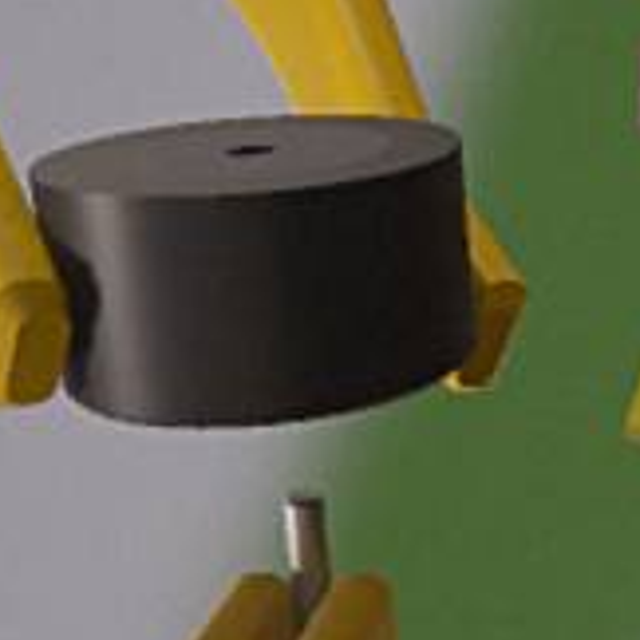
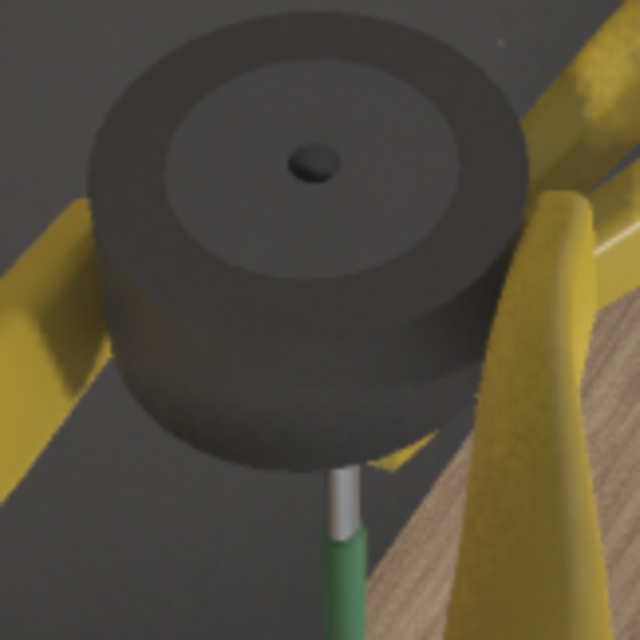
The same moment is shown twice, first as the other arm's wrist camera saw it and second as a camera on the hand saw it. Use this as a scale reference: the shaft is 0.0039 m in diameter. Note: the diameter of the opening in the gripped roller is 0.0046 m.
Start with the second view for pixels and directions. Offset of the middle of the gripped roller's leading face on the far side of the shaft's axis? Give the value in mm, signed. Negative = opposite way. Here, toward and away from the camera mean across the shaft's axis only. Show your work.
The second view: leading end at [316, 301], shaft at [339, 321]
The first view: leading end at [276, 363], shaft at [303, 494]
Let g be the gap along the axis, d the offset away from the second view's camera, and s the offset to the right in the second view
s ≈ -2.2 mm
In the second view it looks 2.1 mm out along the axis: 0.6 g + 0.8 d + 0.01 s = 2.1
In the first view it looks 12.8 mm out along the axis: 0.93 g - 0.31 d - 0.2 s = 12.8
Solving: g = 11.3 mm, d = -5.9 mm
So: -5.9
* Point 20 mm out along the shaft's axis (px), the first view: [284, 292]
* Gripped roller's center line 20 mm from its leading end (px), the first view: [252, 158]
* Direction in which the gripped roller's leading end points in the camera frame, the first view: [0.02, 0.95, 0.31]
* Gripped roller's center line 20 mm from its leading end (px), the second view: [314, 168]
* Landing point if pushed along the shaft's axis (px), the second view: [318, 370]
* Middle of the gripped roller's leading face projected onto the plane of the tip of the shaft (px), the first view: [287, 473]
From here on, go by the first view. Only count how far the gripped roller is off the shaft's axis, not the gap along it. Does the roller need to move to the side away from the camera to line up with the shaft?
No
